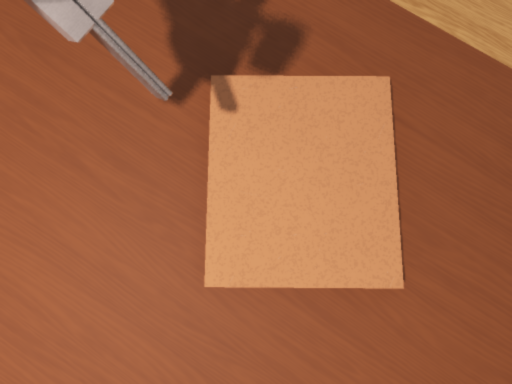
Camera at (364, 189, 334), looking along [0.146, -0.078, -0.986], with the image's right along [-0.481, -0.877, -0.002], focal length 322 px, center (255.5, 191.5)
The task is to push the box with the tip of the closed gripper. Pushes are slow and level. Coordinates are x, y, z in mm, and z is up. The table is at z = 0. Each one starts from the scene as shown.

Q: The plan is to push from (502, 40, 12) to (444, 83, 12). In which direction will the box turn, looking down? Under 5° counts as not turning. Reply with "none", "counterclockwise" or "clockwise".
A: none

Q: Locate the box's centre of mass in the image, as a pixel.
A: (300, 178)

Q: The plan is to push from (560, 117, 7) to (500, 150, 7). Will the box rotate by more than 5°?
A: Yes.

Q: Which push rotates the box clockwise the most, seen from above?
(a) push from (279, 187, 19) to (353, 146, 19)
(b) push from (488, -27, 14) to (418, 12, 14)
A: (b)

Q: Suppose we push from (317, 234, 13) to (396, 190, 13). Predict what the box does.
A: It slides, and turns clockwise by about 20° (seen from above).

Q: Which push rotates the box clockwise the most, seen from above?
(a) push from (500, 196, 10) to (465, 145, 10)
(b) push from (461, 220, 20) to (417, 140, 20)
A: (a)

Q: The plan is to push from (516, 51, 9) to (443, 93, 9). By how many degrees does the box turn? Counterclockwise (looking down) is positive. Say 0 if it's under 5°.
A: 0

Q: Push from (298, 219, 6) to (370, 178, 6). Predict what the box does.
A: It slides, and turns clockwise by about 15° (seen from above).

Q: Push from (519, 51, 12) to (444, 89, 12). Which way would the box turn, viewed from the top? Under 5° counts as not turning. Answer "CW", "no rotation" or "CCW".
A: no rotation

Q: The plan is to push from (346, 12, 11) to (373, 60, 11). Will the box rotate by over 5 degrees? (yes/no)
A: no
